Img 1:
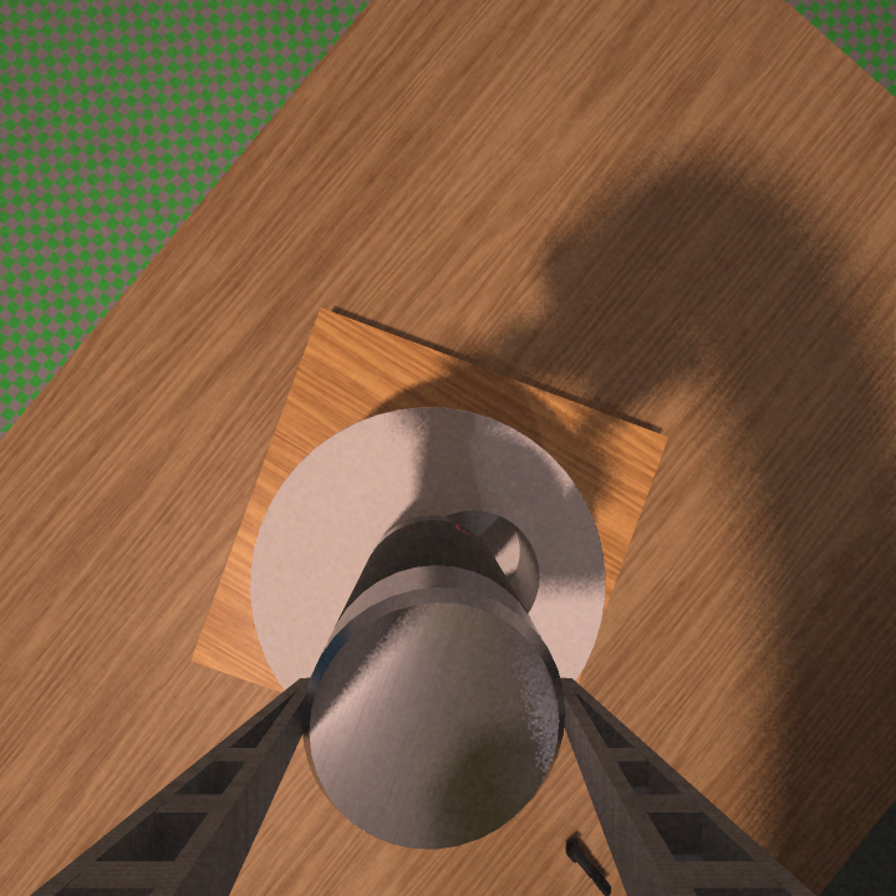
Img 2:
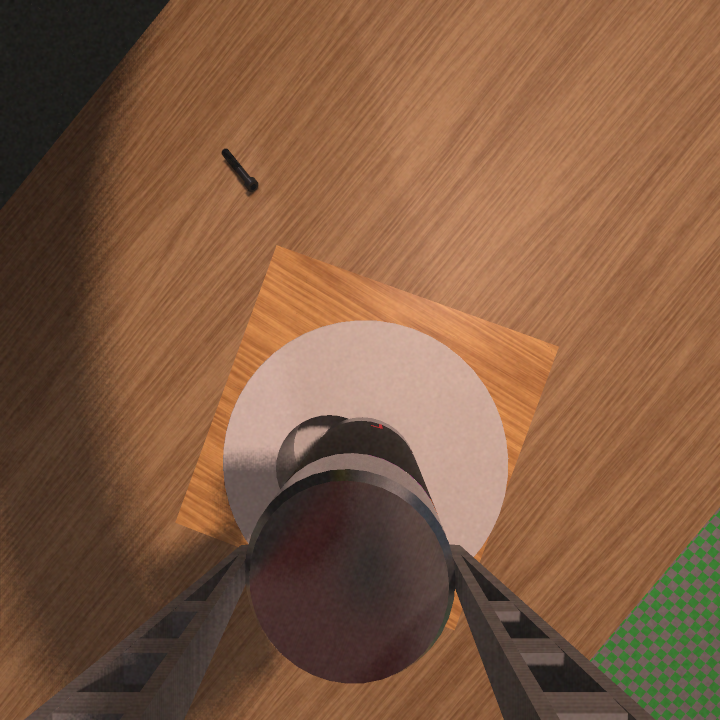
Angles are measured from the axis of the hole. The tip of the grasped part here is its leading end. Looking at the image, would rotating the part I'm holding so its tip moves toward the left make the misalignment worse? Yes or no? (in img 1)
Yes
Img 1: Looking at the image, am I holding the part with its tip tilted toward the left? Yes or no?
Yes
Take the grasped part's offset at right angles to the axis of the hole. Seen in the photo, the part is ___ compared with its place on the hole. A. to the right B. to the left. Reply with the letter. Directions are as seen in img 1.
B
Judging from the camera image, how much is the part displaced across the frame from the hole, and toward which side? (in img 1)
16.3 mm toward the left
